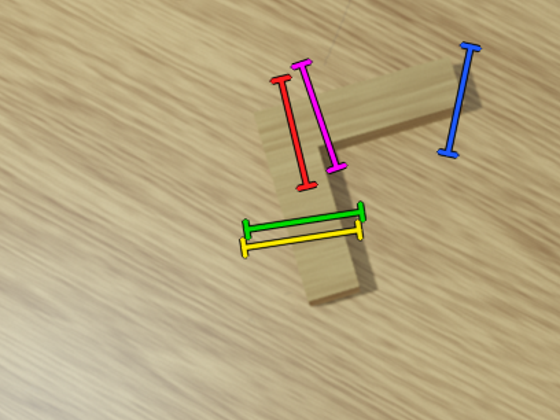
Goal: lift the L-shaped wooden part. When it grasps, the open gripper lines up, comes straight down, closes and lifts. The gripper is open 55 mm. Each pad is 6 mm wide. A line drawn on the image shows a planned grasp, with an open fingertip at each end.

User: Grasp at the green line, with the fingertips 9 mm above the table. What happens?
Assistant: It's held firmly, and lifts cleanly.
